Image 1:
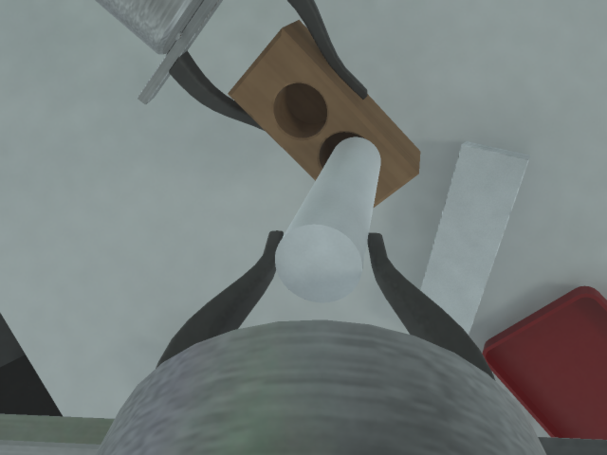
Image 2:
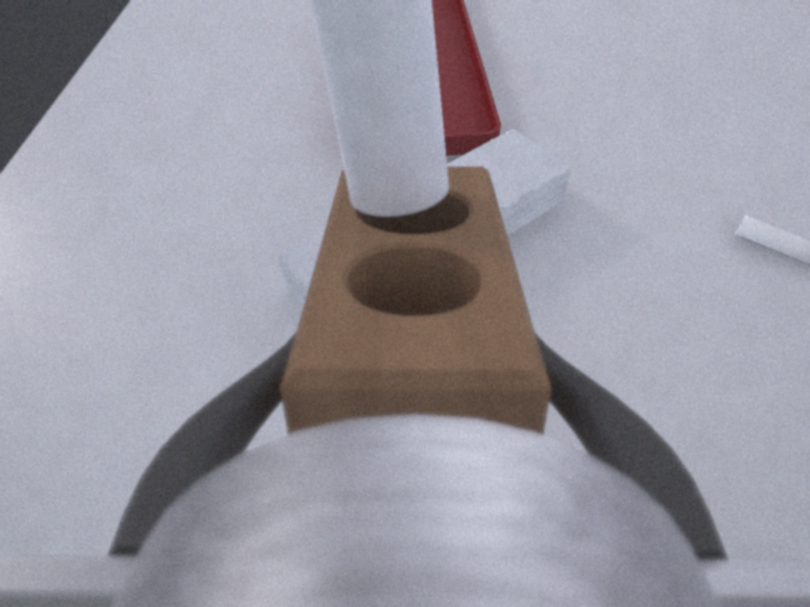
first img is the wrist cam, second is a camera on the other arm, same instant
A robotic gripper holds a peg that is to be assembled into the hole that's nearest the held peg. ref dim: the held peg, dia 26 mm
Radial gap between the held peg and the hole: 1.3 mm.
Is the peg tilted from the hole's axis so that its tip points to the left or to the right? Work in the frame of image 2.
right

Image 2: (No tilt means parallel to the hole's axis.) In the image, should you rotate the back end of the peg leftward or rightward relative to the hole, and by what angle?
Rightward, 7°

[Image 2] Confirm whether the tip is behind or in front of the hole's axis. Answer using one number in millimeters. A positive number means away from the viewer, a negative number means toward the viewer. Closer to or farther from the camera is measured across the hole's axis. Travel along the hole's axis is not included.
4

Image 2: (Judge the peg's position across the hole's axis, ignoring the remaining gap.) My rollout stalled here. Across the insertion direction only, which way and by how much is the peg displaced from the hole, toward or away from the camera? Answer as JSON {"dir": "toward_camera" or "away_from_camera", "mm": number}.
{"dir": "away_from_camera", "mm": 4}

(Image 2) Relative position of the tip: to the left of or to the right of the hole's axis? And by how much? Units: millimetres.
4 mm left

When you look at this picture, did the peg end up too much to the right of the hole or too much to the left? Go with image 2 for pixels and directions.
left

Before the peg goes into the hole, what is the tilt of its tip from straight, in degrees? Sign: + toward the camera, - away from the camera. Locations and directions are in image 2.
-3°

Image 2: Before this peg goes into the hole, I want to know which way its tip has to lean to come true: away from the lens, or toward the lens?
Toward the lens
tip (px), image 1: (355, 161)
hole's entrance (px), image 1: (345, 158)
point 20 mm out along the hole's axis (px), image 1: (338, 174)
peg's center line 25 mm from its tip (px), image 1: (350, 176)
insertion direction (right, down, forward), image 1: [0.24, -0.51, 0.83]
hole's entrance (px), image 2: (414, 207)
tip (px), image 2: (399, 191)
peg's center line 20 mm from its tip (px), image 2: (388, 117)
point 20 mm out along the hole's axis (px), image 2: (414, 131)
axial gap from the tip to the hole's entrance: 3 mm
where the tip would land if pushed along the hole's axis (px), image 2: (399, 200)
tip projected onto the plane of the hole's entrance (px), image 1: (356, 160)
